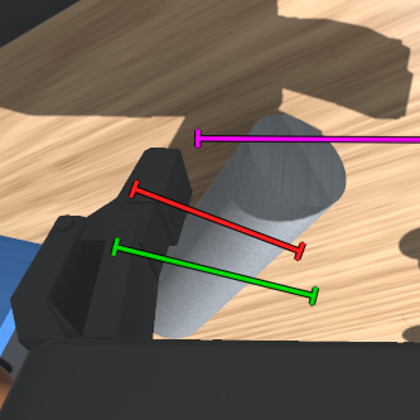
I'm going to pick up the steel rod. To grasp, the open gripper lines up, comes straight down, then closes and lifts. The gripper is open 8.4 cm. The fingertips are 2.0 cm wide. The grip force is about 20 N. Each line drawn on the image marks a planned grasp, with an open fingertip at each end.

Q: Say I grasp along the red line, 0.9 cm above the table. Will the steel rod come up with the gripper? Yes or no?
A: Yes
